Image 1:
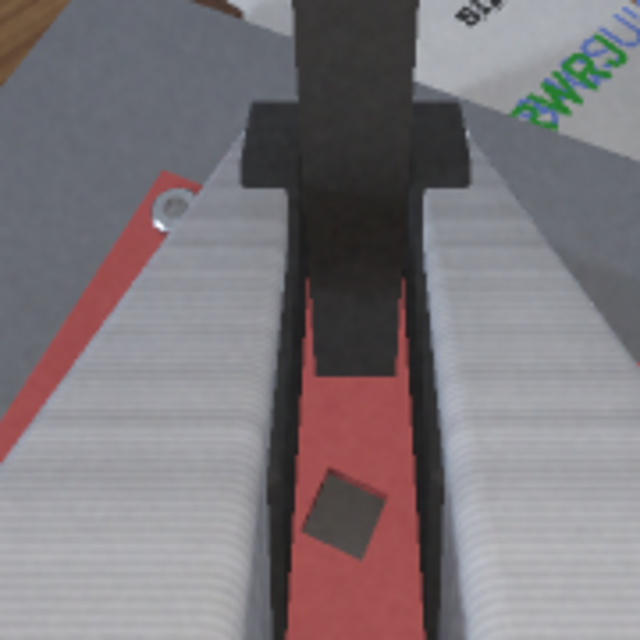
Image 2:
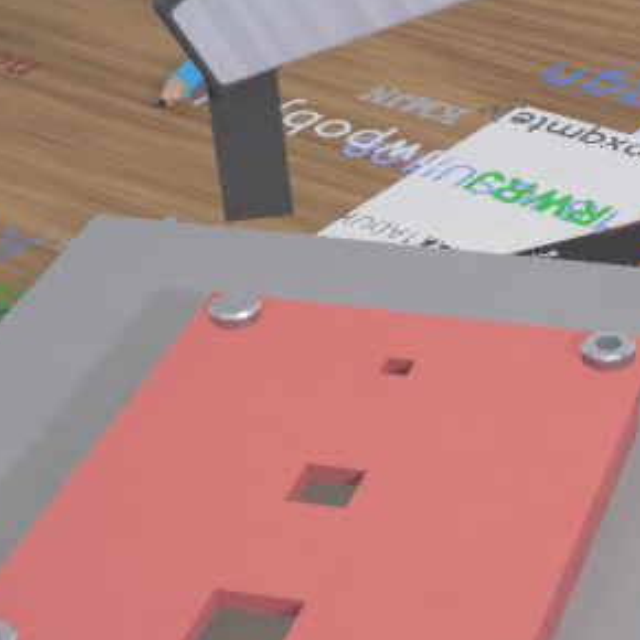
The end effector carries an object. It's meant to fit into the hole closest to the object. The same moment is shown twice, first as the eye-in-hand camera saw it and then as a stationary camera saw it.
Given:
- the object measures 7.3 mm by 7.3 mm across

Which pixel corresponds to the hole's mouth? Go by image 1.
(344, 512)
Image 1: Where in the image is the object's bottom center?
(355, 339)
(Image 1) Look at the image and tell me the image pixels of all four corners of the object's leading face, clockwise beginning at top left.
(316, 301), (394, 301), (396, 378), (315, 378)
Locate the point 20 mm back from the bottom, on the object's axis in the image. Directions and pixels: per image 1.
(355, 230)
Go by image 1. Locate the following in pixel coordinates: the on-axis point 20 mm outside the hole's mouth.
(343, 447)
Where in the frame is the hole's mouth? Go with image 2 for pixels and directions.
(326, 485)
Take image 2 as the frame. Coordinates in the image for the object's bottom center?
(258, 203)
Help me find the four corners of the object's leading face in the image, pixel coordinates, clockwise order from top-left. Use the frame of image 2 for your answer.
(223, 191), (290, 184), (294, 215), (225, 223)
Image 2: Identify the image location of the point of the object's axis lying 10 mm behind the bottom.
(247, 119)
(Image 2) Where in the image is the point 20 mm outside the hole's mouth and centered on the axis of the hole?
(308, 340)
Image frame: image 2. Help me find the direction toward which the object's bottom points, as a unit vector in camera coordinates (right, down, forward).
[0.05, 0.84, 0.54]
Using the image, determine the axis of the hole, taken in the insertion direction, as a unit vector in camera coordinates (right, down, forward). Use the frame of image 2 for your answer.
[0.05, 0.84, 0.54]
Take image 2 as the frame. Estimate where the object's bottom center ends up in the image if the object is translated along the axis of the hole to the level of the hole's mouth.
(294, 483)
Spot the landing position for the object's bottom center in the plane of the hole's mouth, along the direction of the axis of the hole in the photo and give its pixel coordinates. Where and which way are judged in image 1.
(355, 479)
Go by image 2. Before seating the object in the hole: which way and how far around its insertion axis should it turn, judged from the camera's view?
clockwise 24°
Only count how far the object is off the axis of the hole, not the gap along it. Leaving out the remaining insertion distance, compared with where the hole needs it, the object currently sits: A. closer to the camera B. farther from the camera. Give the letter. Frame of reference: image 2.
B
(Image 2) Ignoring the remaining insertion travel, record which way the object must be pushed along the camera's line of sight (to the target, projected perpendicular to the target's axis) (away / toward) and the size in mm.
Toward, 1 mm
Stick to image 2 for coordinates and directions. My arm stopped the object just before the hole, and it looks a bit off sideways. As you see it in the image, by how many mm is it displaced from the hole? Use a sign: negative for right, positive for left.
+4 mm
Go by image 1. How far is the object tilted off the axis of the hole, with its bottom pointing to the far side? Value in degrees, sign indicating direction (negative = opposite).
0
